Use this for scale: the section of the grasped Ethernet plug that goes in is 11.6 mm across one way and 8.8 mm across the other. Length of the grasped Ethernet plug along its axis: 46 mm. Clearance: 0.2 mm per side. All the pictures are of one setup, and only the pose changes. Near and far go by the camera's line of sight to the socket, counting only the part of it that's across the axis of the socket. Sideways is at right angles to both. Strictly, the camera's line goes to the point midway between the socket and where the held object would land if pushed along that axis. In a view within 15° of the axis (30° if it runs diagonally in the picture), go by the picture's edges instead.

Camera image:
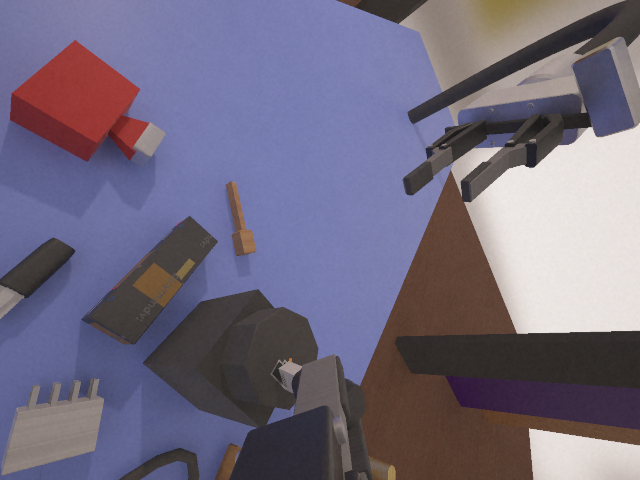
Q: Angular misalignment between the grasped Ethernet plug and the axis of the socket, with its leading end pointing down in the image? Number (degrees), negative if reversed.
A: -10
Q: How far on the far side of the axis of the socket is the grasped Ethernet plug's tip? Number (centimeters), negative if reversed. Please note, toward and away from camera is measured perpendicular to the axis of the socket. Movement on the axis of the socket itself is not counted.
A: 0.00
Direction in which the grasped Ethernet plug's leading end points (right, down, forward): [-0.65, 0.11, 0.75]

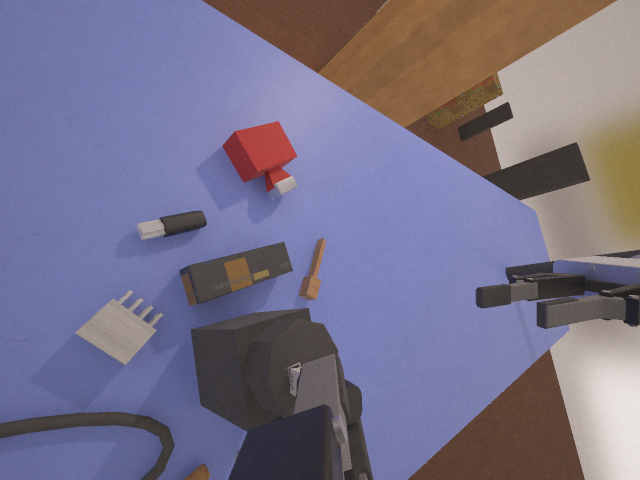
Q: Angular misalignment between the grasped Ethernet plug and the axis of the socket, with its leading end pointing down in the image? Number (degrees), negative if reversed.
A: -6
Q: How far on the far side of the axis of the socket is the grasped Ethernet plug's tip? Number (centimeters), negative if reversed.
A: -0.15
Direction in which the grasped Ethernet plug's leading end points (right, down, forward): [-0.51, 0.21, 0.83]

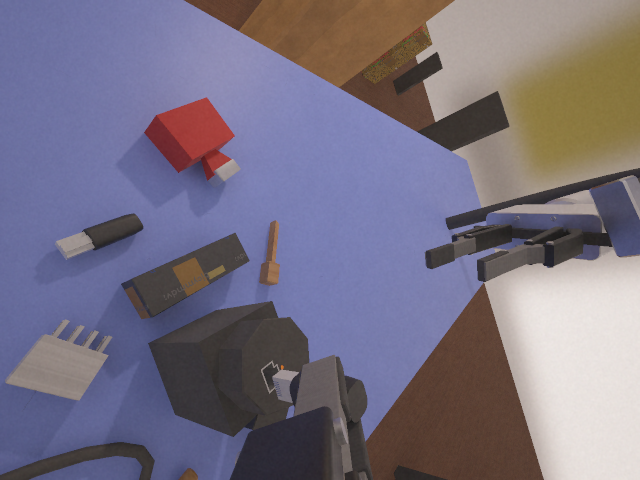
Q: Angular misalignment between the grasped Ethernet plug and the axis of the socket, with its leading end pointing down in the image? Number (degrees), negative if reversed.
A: -3
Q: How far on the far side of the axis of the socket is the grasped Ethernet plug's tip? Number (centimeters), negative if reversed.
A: -0.32
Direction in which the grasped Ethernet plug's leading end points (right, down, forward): [-0.76, 0.19, 0.63]

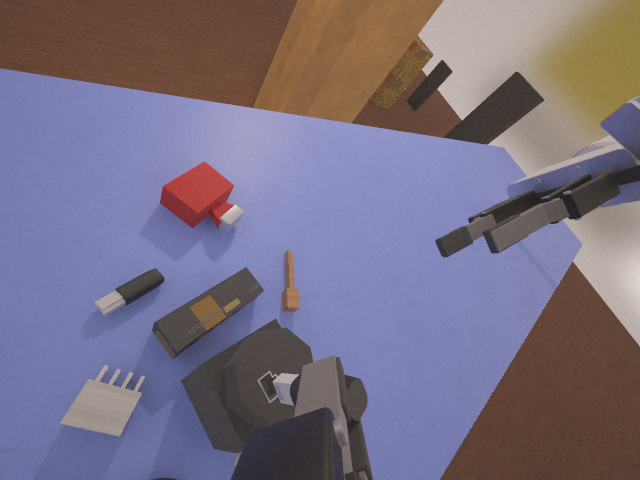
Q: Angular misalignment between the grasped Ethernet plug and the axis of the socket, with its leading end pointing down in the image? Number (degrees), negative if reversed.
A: -14
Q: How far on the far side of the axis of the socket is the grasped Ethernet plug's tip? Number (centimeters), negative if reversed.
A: -0.13
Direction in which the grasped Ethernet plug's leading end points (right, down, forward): [-0.74, 0.24, 0.63]
